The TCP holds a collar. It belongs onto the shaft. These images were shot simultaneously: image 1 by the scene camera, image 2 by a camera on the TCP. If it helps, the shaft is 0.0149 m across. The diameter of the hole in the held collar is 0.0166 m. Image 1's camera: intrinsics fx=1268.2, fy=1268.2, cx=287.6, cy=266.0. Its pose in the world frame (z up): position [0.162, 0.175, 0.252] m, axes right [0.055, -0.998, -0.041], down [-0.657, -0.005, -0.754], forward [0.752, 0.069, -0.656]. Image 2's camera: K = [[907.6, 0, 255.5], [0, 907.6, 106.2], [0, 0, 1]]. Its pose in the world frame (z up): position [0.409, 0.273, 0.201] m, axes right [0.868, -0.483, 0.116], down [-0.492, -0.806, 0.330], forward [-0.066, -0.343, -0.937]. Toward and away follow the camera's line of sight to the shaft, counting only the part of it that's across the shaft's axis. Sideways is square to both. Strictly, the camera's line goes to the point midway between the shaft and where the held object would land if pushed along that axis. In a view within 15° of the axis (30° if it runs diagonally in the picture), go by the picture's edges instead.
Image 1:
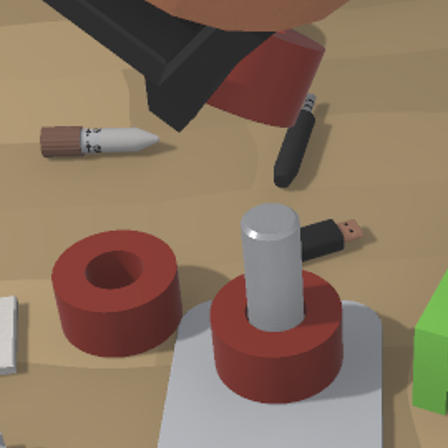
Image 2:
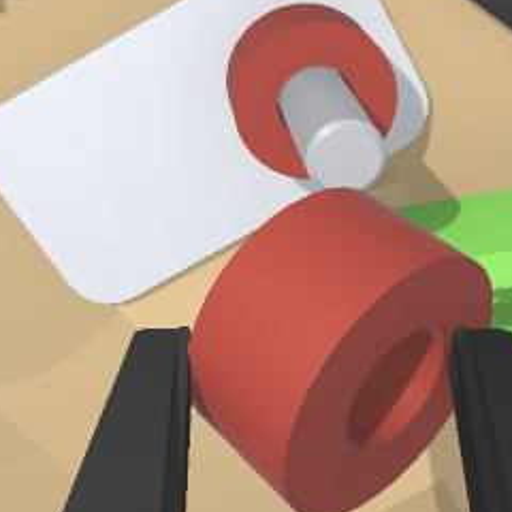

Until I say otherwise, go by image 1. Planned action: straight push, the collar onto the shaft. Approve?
No. Swing the collar's back end 26 degrees left and 23 degrees to the near side, pivoting on its leading end. Shift the collar 9.6 mm right and 14.0 mm to the far side. Then slide it straight on.
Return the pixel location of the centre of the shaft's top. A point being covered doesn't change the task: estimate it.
[269, 218]
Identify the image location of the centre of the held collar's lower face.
[219, 94]
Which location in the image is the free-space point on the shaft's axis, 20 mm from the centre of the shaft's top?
[265, 153]
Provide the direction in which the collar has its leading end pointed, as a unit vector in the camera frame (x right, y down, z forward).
[-0.38, 0.89, 0.26]
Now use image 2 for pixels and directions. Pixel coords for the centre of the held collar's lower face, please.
[294, 308]
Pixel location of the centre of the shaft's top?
[347, 160]
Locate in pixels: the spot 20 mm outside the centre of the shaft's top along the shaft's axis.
[373, 208]
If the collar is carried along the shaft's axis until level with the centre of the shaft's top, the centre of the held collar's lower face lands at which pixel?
[253, 167]
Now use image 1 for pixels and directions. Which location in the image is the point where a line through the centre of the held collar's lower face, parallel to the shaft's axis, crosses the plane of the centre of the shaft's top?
[233, 257]
